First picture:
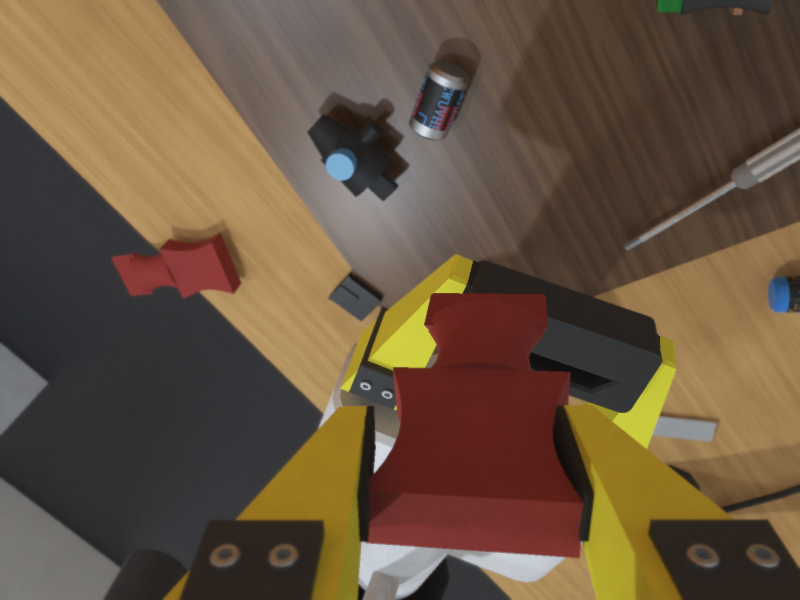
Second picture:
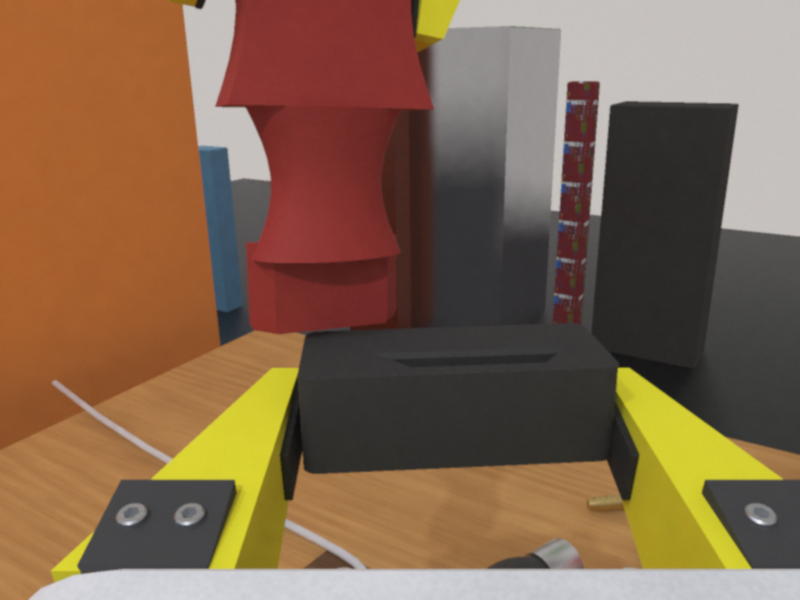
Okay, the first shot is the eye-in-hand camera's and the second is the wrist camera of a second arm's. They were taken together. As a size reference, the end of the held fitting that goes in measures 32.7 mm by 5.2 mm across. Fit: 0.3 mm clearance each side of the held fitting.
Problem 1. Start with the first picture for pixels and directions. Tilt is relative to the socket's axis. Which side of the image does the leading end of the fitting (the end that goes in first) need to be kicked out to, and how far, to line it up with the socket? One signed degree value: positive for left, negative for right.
-2°
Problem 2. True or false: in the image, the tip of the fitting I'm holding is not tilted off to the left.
False
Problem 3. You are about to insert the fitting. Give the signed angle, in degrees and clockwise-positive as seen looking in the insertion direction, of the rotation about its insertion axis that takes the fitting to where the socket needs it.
+20°
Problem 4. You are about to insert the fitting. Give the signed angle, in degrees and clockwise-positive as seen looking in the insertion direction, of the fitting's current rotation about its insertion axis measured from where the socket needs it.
-20°
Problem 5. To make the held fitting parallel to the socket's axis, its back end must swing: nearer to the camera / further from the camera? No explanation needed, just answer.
further
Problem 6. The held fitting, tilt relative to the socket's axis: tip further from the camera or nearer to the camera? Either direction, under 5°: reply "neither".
neither
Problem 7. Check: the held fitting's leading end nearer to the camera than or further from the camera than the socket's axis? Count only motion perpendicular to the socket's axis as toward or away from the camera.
nearer
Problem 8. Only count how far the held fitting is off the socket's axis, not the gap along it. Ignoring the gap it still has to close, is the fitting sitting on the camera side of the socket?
Yes
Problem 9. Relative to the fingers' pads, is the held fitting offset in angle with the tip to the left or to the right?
right
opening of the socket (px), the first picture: (557, 371)
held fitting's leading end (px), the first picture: (487, 300)
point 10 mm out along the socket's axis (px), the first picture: (557, 392)
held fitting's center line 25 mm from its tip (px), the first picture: (483, 348)
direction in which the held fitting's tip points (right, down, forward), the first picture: [0.15, -0.49, 0.86]
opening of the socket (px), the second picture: (475, 357)
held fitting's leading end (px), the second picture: (330, 325)
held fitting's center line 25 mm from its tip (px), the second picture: (327, 206)
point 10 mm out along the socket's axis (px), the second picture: (476, 307)
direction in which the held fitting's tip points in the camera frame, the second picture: [-0.01, 0.97, 0.23]
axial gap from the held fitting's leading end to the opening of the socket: 0.001 m
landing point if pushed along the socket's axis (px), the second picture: (330, 332)
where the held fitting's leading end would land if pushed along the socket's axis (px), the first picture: (488, 298)
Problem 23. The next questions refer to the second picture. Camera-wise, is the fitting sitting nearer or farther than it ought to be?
farther
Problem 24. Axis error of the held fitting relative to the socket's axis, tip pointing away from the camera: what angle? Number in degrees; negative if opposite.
-4
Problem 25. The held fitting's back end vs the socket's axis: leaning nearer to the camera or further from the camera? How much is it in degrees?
further, 4°
